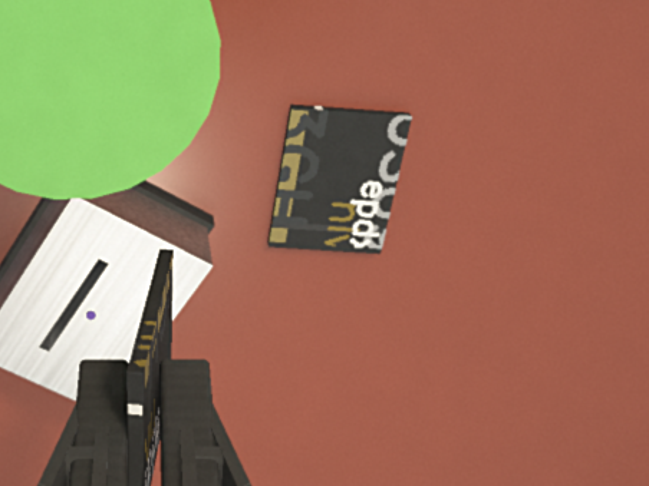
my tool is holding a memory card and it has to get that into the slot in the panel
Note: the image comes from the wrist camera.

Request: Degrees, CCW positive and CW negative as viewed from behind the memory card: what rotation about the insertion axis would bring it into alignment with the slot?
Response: -31°
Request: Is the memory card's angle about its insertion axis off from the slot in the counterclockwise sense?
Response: Yes.
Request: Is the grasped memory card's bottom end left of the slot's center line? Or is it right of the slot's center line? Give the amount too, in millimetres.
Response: 16 mm right
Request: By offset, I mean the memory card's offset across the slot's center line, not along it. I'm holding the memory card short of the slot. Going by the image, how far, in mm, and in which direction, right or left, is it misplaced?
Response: 16 mm, right
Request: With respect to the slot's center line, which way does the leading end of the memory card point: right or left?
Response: Right
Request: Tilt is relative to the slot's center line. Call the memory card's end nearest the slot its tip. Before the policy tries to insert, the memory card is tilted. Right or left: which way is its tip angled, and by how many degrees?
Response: Right, 9 degrees
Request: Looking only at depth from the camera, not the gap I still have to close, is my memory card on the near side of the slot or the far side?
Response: It's on the near side.
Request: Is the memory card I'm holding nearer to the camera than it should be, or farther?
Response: It's nearer than it should be.
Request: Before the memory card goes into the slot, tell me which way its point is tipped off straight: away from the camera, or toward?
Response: Away
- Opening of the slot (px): (73, 306)
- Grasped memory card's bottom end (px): (165, 316)
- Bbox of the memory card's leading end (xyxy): [158, 247, 173, 381]
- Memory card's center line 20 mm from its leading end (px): (148, 394)
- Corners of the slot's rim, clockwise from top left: (98, 258), (109, 263), (49, 352), (38, 347)
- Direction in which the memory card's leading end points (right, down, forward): [0.14, -0.43, 0.89]
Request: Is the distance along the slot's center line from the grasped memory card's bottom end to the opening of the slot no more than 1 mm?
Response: No
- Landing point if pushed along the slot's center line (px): (158, 203)
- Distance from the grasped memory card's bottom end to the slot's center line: 28 mm
